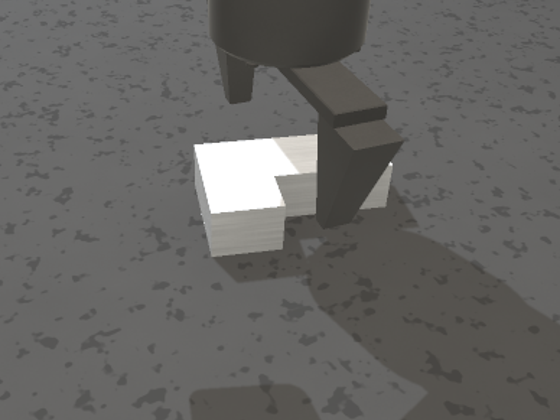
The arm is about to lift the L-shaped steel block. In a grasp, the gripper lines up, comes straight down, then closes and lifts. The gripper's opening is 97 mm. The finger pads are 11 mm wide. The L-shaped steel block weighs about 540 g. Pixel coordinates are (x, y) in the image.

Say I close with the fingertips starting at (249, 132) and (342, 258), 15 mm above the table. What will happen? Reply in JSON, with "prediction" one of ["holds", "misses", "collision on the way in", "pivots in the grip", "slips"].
{"prediction": "holds"}
